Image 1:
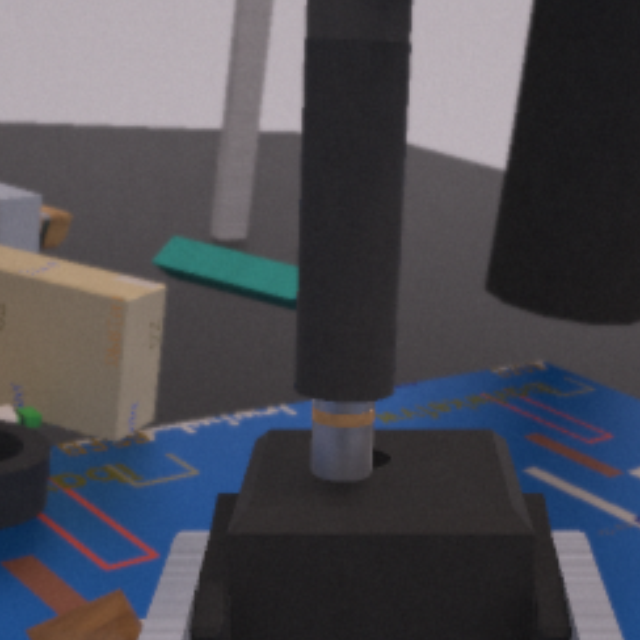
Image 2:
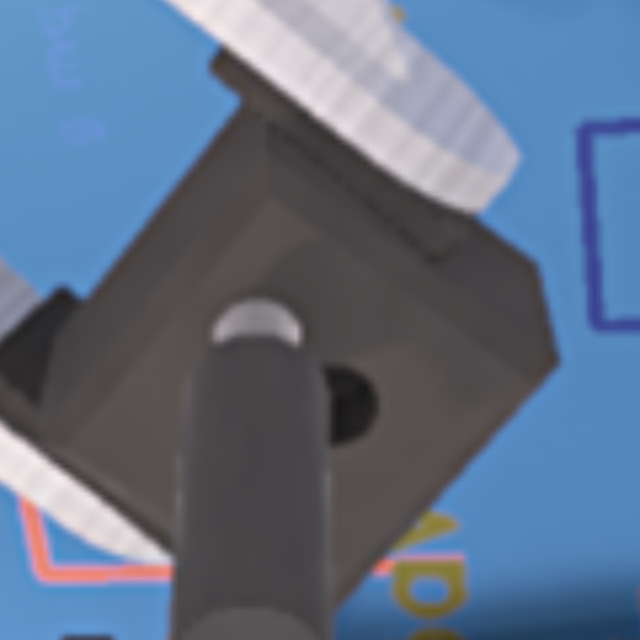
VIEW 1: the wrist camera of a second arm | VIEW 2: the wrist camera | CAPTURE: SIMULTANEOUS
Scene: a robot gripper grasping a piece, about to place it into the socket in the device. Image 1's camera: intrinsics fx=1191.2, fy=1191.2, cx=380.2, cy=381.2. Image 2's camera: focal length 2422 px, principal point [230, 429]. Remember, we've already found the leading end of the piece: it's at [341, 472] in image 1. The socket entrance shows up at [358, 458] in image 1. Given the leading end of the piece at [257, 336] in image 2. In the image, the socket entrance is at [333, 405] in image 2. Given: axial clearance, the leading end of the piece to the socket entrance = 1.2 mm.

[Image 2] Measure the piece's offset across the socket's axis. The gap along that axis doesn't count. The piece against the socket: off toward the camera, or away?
toward the camera

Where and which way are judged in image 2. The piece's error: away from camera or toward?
Toward the camera.

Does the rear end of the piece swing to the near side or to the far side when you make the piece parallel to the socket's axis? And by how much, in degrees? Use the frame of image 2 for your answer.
Near side, 3.5°

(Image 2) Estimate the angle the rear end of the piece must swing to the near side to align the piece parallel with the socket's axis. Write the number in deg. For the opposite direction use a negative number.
3.5

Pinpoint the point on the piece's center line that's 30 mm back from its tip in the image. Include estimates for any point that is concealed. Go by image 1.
[357, 60]

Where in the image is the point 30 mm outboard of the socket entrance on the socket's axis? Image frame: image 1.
[356, 74]

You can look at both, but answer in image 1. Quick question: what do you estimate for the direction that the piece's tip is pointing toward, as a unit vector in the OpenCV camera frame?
[-0.05, 0.97, 0.24]

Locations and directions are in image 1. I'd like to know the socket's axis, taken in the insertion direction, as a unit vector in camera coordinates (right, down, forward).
[0.00, 0.96, 0.28]

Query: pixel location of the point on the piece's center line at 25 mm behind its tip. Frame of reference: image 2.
[251, 594]

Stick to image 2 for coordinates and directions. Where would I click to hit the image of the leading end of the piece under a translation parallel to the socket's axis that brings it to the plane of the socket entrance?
[257, 328]

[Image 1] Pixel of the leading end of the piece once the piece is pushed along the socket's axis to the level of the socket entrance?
[341, 486]
